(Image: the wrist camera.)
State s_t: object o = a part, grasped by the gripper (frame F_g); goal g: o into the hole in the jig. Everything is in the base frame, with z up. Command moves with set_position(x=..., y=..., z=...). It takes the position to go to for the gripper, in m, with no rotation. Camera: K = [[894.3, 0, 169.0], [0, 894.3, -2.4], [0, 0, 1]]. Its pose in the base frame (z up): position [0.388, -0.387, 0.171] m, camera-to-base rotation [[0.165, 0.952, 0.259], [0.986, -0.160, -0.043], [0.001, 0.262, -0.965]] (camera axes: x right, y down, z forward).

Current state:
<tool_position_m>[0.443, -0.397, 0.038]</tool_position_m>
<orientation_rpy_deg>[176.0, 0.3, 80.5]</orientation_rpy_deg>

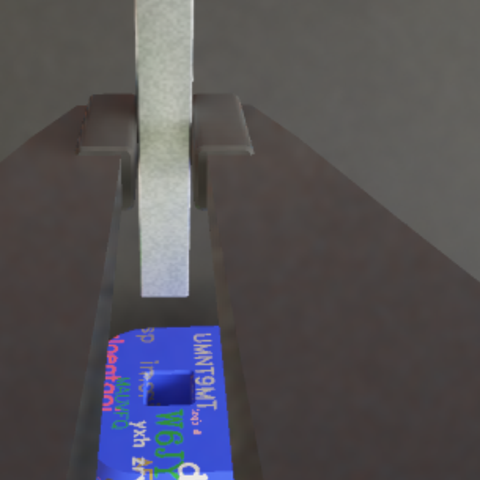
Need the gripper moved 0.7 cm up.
set_position(x=0.443, y=-0.397, z=0.045)
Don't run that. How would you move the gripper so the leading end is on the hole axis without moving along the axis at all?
set_position(x=0.443, y=-0.397, z=0.038)
